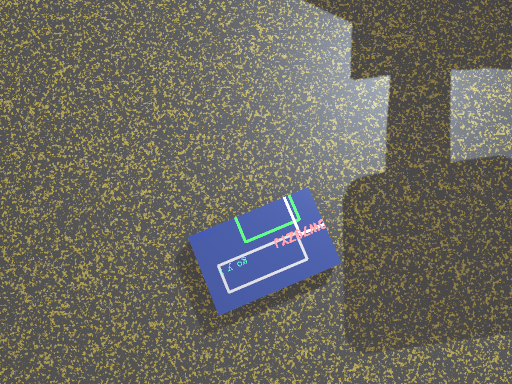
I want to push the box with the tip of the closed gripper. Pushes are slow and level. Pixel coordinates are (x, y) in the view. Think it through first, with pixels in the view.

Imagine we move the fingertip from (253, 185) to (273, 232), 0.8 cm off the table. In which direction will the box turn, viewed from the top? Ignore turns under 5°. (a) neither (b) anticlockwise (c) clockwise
Center of mass: (264, 250)
Looking along the push, its line passes 1.1 cm left of the center of mass.
Pushing on the left turns it clockwise.
Answer: c
